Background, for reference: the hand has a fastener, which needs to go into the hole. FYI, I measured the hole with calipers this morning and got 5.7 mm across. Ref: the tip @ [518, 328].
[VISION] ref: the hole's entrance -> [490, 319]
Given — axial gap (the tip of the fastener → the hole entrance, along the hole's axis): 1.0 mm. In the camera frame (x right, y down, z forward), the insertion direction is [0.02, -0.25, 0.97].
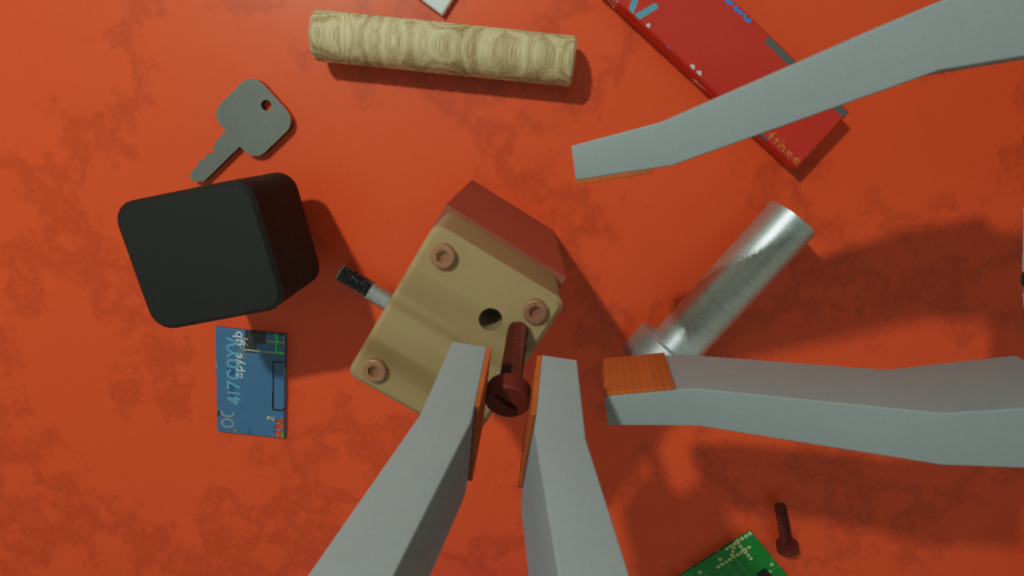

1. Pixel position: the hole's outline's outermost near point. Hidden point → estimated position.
[491, 308]
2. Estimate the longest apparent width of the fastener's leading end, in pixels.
20 px
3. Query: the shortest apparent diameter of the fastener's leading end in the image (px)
15 px
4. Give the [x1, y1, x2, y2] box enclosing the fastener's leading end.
[508, 320, 528, 336]
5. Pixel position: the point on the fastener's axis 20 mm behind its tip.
[509, 389]
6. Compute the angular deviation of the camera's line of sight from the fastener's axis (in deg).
40 degrees
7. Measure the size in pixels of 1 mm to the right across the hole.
4.2
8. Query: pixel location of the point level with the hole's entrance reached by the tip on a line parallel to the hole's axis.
[518, 327]
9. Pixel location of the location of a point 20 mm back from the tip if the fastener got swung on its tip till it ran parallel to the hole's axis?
[517, 359]
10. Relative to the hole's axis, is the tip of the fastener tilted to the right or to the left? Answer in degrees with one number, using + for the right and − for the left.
3
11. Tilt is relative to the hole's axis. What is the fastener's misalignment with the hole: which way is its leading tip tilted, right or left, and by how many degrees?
Right, 3 degrees
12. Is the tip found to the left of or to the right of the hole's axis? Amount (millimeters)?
Right, 7 mm
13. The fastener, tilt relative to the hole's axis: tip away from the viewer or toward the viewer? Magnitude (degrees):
Toward, 22 degrees
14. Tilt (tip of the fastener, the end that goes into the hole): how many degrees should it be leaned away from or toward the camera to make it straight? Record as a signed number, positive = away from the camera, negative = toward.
22°
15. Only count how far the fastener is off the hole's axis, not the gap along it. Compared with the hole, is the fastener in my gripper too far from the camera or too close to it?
It's too far from the camera.
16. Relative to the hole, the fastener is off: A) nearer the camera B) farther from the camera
B
